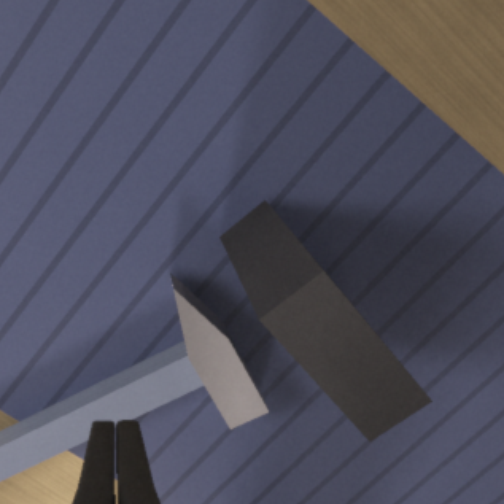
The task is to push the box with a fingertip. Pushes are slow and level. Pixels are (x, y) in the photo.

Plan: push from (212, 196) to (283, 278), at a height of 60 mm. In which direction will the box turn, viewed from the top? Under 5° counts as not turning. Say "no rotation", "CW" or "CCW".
no rotation
